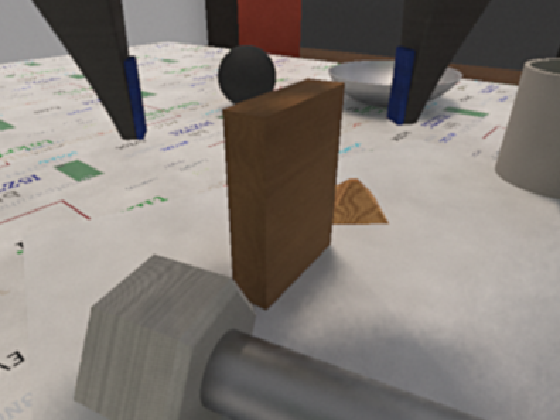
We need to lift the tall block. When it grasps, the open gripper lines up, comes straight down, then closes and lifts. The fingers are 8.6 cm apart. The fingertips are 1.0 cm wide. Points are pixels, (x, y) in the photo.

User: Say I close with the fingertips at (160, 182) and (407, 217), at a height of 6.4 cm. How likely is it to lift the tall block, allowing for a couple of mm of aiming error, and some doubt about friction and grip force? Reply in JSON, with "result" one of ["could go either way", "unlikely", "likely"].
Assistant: {"result": "unlikely"}
